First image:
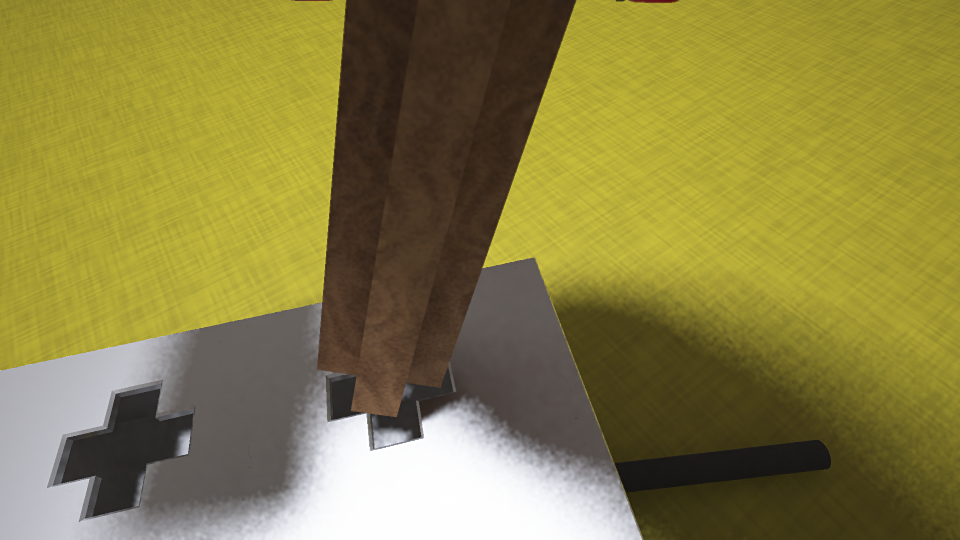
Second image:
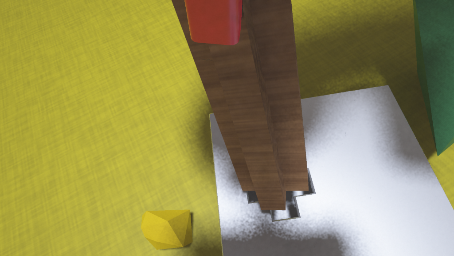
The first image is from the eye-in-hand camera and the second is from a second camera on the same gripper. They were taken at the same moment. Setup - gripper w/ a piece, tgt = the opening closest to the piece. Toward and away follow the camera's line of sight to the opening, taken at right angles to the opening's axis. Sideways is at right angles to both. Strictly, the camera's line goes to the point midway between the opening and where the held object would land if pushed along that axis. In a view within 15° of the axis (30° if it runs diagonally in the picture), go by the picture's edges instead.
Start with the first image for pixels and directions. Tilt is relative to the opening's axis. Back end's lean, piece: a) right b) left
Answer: a

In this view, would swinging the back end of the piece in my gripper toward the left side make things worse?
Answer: No

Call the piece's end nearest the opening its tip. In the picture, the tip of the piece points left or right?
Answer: left

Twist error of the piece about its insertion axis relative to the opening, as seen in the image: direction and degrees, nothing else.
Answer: clockwise 13°

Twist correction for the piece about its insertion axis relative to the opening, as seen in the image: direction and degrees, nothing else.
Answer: counterclockwise 13°

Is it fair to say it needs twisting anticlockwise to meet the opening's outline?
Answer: Yes

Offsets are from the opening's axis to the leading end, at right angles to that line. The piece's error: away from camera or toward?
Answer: Away from the camera.
